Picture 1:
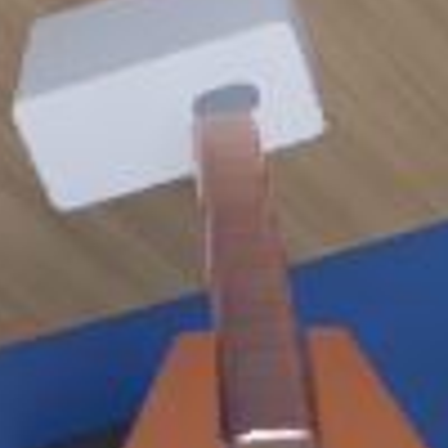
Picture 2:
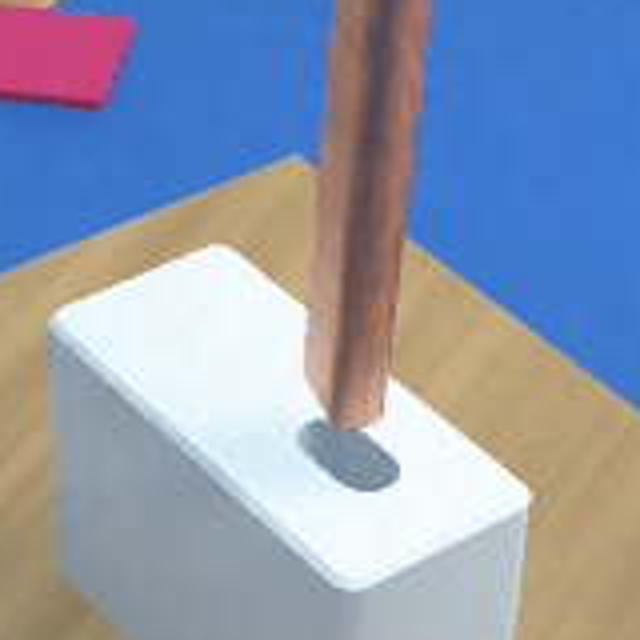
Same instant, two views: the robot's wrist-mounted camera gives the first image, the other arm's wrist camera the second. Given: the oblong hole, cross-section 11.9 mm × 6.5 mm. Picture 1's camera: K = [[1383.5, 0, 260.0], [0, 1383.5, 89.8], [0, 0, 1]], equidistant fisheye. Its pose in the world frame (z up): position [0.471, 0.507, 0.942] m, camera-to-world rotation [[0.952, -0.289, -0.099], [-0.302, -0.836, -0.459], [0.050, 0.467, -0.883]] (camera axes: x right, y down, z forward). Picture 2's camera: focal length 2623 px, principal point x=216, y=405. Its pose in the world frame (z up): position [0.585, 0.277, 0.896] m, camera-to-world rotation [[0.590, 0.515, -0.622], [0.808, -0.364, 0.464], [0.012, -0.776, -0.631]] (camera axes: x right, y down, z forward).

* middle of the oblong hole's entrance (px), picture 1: x=225, y=103
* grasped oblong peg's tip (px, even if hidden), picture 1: x=224, y=127
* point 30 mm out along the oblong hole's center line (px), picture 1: x=231, y=198
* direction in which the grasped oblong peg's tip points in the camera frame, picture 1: [-0.10, -0.45, 0.89]
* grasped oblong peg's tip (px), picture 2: x=342, y=393
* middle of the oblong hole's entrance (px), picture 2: x=348, y=454
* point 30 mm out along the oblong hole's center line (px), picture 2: x=363, y=190
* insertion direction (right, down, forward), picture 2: [-0.01, 0.78, 0.63]
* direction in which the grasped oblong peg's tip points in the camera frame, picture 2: [-0.04, 0.75, 0.66]
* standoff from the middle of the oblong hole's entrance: 7.1 mm
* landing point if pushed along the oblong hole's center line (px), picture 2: x=339, y=452
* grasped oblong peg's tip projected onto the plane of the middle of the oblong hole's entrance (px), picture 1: x=223, y=107

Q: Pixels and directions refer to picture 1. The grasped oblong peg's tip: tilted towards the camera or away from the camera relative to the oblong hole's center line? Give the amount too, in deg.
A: 1° away

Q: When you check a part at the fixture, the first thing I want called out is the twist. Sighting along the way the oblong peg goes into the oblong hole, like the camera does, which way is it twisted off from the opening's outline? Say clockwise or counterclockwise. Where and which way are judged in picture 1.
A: clockwise

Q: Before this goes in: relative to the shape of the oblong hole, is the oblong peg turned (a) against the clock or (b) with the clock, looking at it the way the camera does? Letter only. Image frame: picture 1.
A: b

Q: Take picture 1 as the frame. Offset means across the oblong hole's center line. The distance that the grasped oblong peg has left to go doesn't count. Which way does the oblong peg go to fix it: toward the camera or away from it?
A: Toward the camera, 0.7 mm.

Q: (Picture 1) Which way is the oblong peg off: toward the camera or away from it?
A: Away from the camera, 0.7 mm.

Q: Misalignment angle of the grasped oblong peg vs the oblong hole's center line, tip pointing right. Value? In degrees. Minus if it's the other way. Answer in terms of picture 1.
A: -3

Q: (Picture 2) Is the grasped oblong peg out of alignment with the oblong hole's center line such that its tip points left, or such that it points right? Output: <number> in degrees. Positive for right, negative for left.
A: -2
